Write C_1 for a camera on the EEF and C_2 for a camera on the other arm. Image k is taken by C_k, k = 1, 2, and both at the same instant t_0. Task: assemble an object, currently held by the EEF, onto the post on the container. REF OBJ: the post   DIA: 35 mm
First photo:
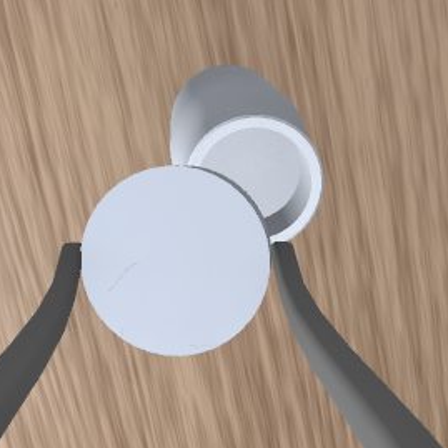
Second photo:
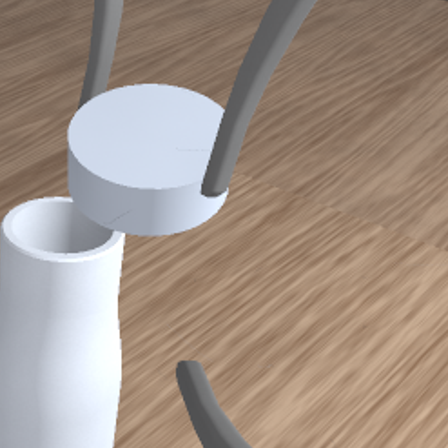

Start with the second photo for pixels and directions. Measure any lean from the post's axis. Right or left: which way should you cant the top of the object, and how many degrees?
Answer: Right, 2 degrees
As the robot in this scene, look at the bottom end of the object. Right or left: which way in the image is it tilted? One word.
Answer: right
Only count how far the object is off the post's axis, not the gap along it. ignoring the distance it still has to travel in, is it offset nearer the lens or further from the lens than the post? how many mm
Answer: nearer the lens, 4.7 mm
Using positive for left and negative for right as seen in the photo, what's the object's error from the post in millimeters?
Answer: -21.5 mm
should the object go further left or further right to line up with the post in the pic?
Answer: further left
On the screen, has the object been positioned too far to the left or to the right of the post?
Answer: It has been positioned too far to the right.
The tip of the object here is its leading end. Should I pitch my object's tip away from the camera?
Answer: No.
